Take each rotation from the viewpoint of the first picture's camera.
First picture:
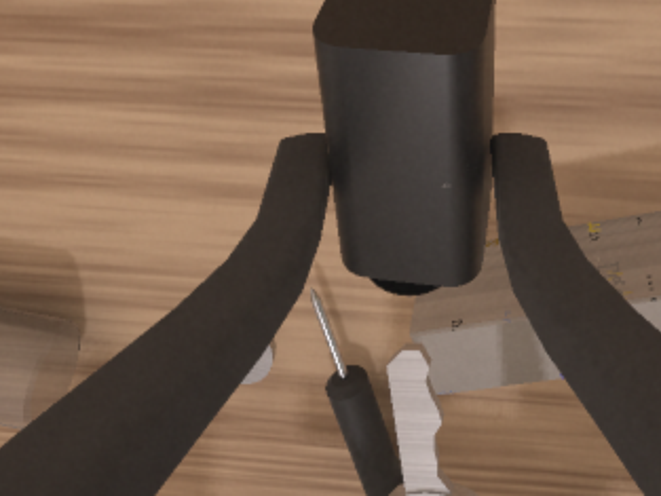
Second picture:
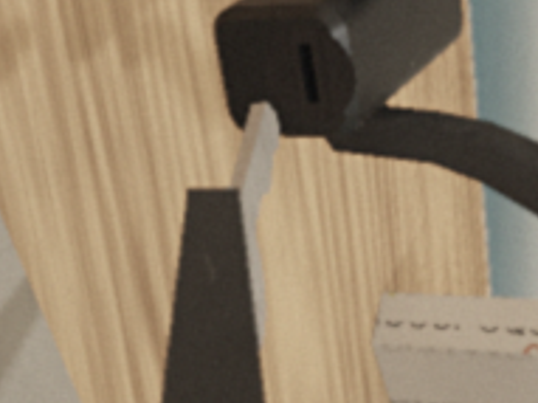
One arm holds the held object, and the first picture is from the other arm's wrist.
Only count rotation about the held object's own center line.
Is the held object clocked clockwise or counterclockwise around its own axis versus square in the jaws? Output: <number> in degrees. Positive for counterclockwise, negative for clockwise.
-14

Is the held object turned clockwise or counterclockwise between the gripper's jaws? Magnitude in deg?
clockwise, 14°
